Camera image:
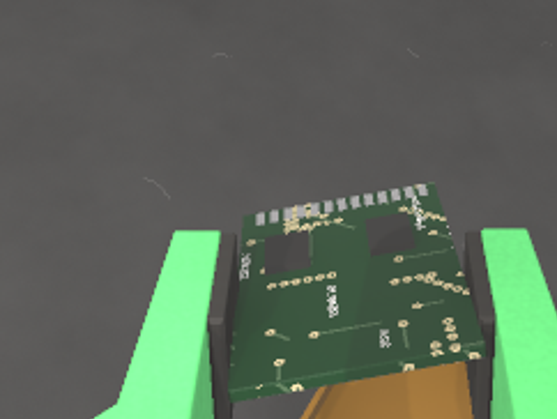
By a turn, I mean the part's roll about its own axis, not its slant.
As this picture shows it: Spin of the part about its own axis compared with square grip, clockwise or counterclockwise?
Counterclockwise
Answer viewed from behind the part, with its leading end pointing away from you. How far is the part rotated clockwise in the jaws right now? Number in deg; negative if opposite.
-9
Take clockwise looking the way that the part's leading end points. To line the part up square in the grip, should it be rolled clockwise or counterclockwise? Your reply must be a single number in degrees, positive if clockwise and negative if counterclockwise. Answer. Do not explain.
9
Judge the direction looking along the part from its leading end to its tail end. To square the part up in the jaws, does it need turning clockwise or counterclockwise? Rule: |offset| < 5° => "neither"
Counterclockwise
